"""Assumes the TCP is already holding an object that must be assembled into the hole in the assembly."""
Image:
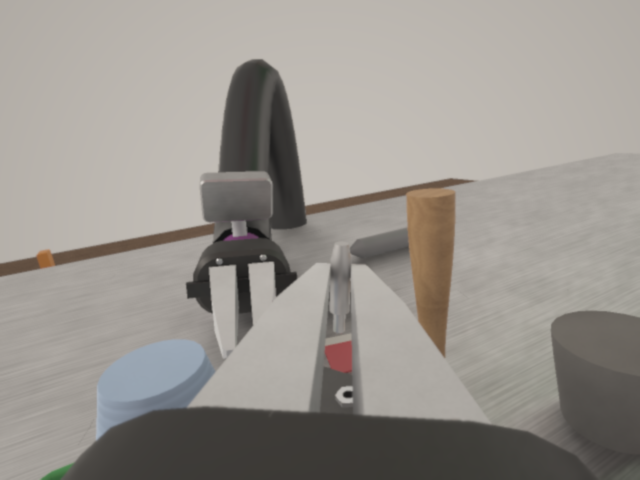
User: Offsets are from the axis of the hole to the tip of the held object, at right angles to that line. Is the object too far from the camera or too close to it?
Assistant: Too far from the camera, by 1.6 mm.
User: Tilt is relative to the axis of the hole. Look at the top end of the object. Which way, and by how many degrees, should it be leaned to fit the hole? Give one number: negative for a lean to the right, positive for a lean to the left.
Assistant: +6°
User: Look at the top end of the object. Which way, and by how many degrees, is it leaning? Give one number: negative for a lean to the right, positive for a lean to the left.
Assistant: -6°
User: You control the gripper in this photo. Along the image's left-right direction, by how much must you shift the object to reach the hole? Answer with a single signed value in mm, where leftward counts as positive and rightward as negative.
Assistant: -1.7 mm
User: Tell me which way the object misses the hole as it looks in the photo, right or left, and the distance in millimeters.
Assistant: Left, 1.7 millimeters
